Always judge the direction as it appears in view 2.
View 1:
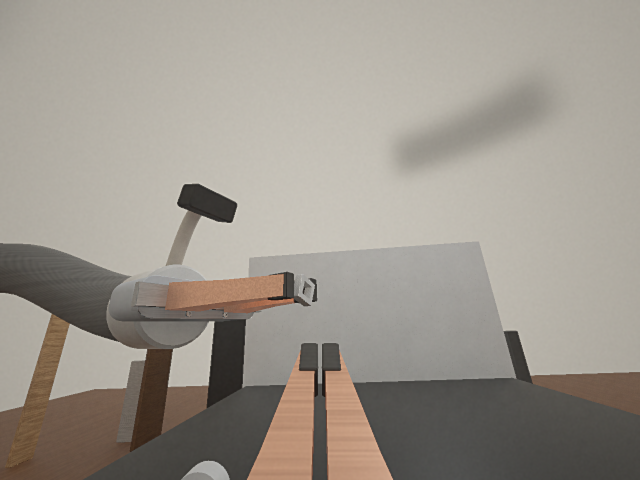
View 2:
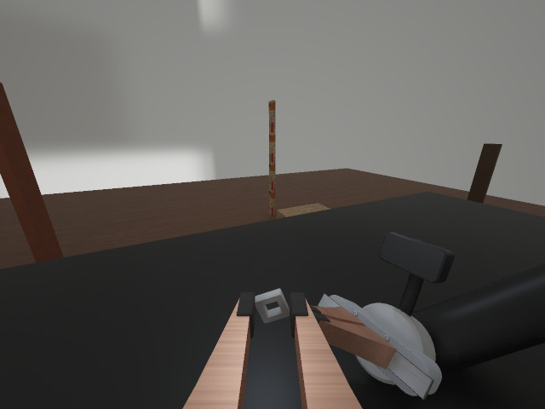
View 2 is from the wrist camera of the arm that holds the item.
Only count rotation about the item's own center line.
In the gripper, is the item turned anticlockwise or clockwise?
Anticlockwise
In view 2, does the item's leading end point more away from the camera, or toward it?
Away
